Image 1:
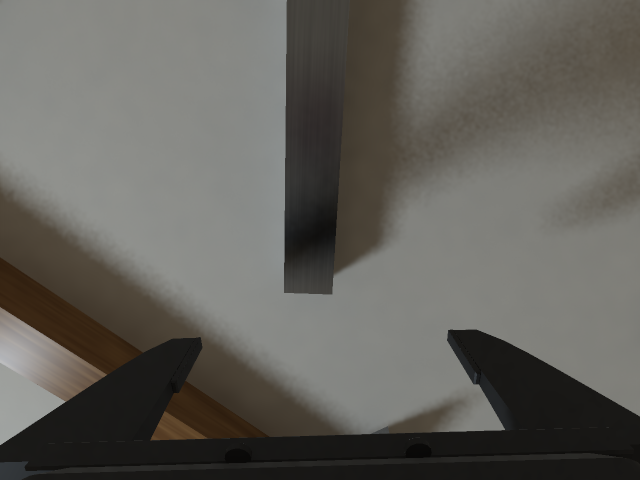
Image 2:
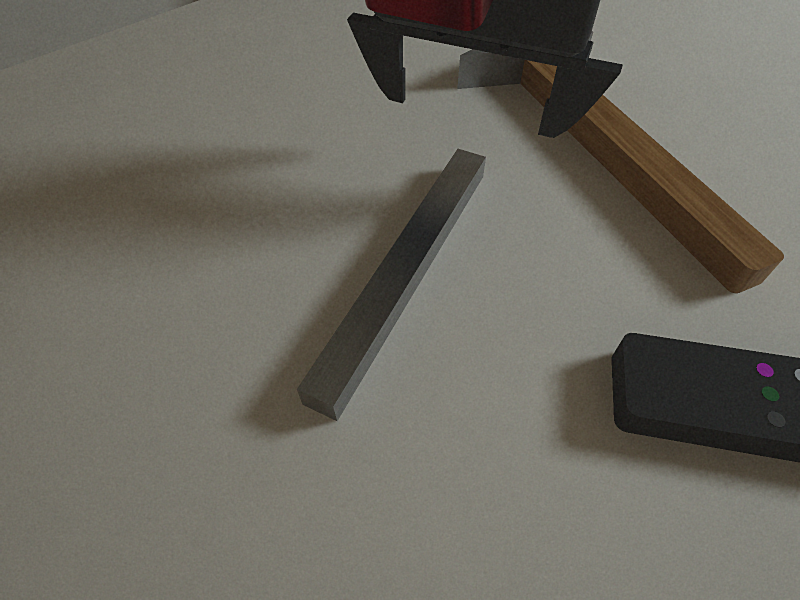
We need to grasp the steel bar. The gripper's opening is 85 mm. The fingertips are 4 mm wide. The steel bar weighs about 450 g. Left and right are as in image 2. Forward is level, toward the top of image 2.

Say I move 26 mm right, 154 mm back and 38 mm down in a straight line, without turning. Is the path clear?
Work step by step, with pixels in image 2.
Path of the gripper's tip: (469, 116) to (539, 372)
Height above the table: 36 mm to -2 mm
After 83 mm, a finger hits the steel bar at (427, 213).
Answer: No
